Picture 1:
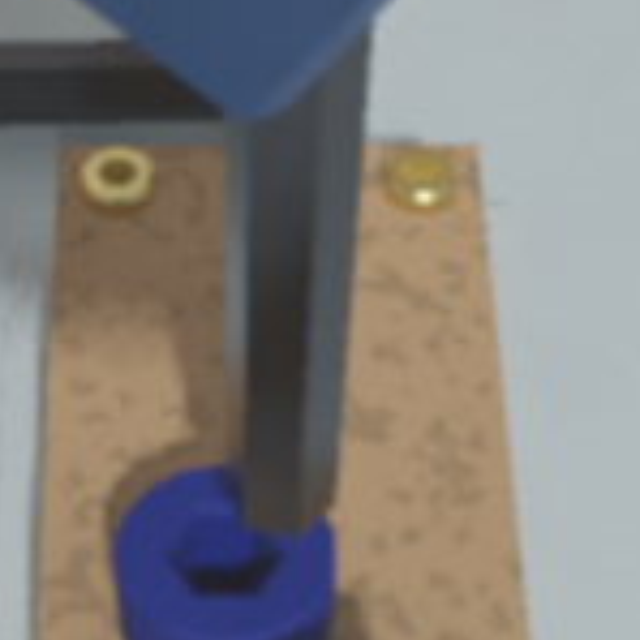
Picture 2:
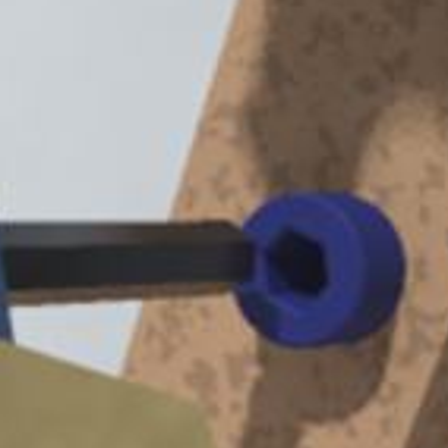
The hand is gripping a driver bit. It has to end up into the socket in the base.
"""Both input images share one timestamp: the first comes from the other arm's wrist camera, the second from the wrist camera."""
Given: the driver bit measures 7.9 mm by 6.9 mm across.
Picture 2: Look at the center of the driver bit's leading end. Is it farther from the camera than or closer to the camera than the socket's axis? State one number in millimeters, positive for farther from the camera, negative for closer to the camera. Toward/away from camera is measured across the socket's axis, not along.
+3.5
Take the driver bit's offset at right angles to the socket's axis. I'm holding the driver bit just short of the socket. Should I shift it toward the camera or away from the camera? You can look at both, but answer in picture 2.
I should shift it toward the camera.
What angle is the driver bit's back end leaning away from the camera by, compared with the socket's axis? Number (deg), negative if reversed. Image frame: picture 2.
0.0
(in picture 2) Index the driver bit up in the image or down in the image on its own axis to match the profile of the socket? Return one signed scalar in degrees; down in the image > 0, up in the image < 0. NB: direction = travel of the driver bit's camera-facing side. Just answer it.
-13.2
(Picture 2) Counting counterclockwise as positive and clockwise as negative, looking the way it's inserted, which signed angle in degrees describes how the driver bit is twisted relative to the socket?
-13.2°
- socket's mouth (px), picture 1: (225, 549)
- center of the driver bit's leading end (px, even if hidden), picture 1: (280, 498)
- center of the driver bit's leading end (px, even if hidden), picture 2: (230, 257)
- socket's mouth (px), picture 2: (292, 271)
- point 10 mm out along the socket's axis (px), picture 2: (234, 273)
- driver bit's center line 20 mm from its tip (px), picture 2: (103, 261)
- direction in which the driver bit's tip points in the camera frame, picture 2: [0.77, -0.04, 0.64]
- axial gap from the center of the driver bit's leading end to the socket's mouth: 5.8 mm
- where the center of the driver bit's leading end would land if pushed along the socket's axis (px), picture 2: (263, 256)
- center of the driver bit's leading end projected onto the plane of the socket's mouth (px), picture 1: (278, 549)
